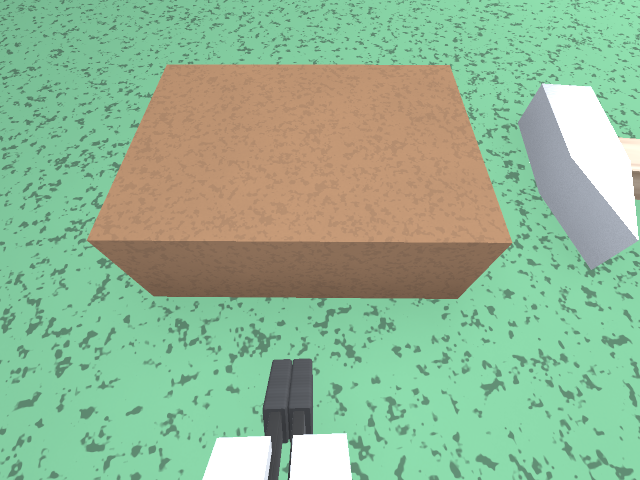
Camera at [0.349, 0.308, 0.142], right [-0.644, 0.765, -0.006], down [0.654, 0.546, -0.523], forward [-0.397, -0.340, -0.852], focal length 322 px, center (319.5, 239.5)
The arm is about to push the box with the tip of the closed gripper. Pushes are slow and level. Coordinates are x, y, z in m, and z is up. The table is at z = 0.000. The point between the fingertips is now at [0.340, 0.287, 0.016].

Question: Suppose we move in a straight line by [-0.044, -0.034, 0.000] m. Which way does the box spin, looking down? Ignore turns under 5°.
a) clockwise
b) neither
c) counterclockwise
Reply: b

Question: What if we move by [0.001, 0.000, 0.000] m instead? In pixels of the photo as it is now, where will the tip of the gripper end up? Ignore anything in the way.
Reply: [292, 375]

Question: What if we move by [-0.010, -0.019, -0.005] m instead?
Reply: [277, 324]
